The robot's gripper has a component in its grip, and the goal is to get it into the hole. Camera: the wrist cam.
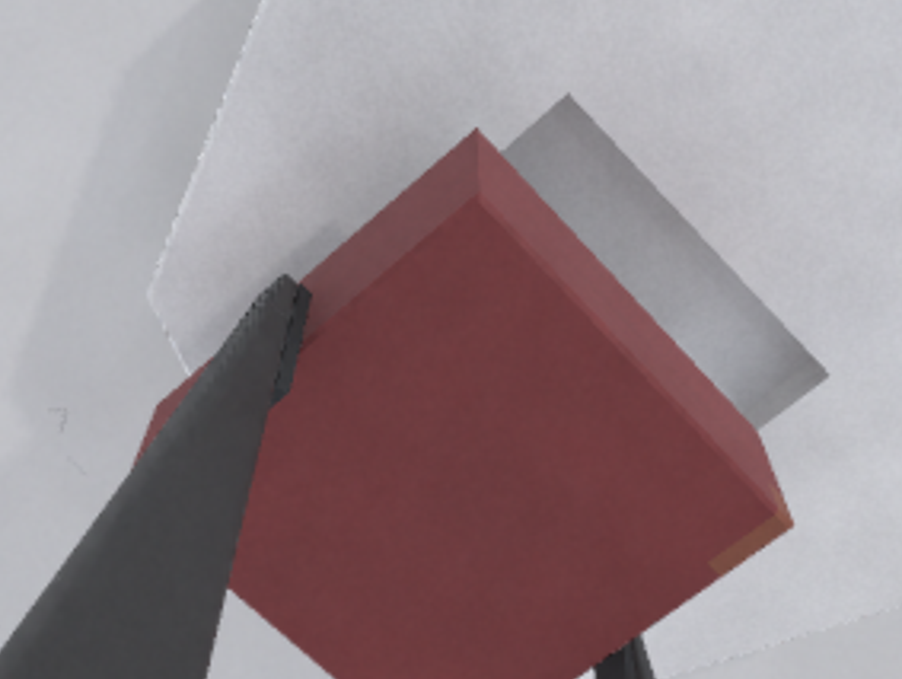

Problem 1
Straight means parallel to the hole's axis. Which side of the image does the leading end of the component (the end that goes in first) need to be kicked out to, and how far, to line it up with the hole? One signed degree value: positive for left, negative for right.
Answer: 2°
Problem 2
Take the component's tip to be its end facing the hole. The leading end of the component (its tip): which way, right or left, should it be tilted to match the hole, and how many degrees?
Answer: Left, 2°
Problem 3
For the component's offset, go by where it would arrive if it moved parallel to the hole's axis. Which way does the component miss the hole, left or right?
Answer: left
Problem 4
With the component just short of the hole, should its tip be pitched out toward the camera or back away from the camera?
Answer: Out toward the camera
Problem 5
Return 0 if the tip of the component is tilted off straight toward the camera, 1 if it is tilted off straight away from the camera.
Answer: 1
